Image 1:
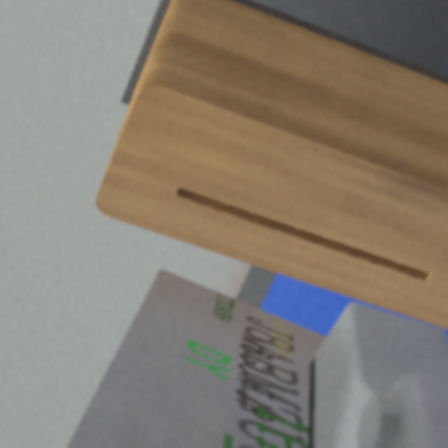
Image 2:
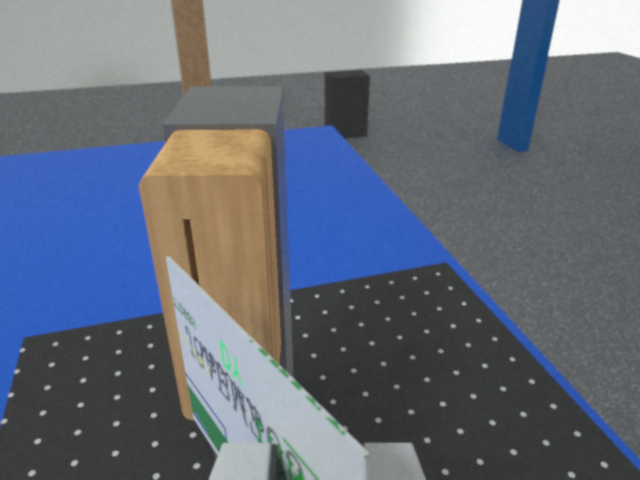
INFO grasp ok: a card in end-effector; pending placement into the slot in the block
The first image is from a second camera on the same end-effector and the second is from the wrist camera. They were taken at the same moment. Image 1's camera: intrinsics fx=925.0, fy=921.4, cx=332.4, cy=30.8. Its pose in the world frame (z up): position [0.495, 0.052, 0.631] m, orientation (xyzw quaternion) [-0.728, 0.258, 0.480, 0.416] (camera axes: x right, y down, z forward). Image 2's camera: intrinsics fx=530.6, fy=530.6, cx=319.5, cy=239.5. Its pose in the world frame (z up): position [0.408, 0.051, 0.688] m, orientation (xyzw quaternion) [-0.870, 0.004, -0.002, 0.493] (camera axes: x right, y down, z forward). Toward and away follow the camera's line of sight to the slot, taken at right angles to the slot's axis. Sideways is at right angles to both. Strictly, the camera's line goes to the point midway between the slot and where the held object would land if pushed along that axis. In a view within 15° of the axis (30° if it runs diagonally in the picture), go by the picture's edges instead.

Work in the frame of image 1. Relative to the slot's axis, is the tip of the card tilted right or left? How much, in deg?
3° left

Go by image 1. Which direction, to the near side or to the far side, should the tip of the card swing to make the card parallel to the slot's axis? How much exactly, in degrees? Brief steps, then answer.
If it were straight, the card would be seen about 49° from end-on
It's seen about 16° from end-on
Its rear end leans 49 - 16 = 33° to the near side, so its tip points to the far side
Answer: 33° to the near side

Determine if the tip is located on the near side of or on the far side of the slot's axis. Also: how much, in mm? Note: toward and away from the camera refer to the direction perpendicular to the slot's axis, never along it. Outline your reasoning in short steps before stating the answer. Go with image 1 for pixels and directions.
Image 1: tip at [297, 327], slot at [306, 236]
Image 2: tip at [181, 342], slot at [197, 294]
Let g be the gap along the axis, d the offset away from image 1's camera, and s the offset to the right in image 1
s ≈ -0.5 mm
In image 1 it looks 16.2 mm out along the axis: 0.7 g + 0.72 d = 16.2
In image 2 it looks -0.2 mm across the axis (right is positive): -0.76 d + 0.65 s = -0.2
Solving: g = 23.3 mm, d = -0.2 mm
Answer: 0.2 mm to the near side
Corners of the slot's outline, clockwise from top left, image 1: [181, 188], [429, 274], [424, 280], [177, 196]
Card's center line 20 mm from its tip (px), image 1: [302, 362]
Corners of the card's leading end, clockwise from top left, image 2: [166, 261], [169, 260], [195, 412], [192, 413]
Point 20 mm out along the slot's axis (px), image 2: [184, 335]
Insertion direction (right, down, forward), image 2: [-0.01, -0.51, 0.86]
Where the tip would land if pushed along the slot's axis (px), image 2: [197, 293]
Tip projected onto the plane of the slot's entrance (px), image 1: [304, 235]
